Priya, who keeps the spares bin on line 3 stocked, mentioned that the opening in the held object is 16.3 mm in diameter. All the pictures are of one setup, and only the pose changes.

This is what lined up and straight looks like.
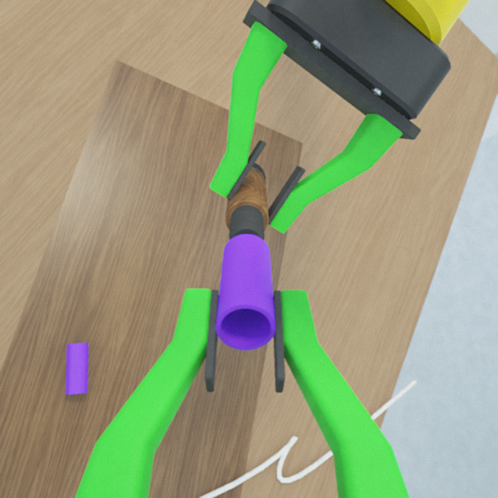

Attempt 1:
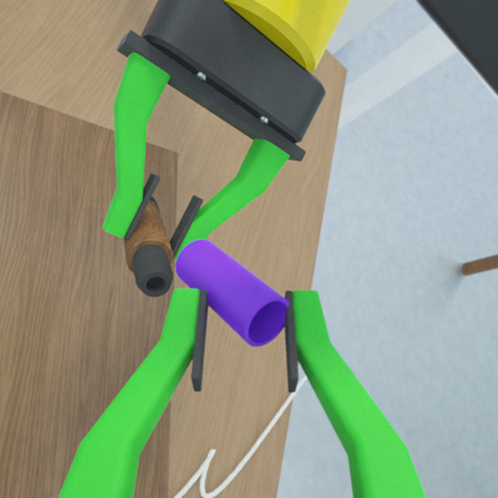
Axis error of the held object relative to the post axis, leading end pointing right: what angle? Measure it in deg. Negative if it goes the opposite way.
-19
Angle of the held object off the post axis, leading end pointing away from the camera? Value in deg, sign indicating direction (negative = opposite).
-3
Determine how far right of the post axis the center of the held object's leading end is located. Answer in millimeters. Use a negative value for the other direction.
18.3
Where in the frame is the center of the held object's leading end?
[196, 260]

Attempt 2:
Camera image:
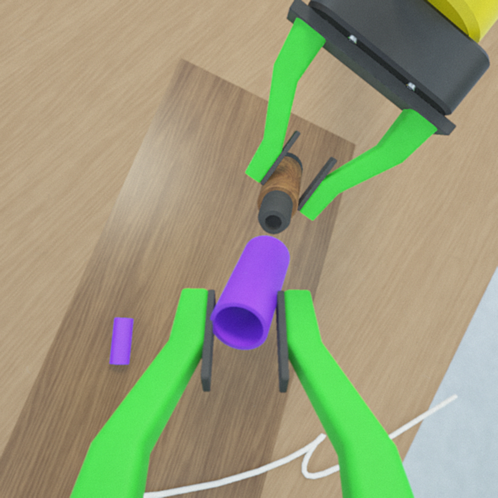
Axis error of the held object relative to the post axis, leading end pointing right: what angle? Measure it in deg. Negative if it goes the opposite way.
5
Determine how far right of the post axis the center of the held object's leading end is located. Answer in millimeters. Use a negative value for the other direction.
0.5
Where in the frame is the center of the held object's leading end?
[266, 256]

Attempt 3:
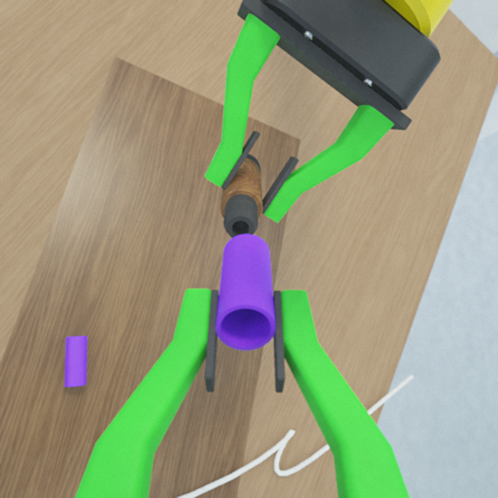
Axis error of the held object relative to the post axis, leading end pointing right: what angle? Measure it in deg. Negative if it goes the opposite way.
0
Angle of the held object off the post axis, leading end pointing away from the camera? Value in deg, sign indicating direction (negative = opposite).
0
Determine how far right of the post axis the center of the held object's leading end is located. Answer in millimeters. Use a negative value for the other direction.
2.9
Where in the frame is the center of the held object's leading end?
[246, 254]
